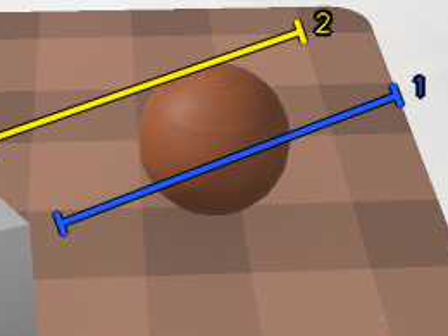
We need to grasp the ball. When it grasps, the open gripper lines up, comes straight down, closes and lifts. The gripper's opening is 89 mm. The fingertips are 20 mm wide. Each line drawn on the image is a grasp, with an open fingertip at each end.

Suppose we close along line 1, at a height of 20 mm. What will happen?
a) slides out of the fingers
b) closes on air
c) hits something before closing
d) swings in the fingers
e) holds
e
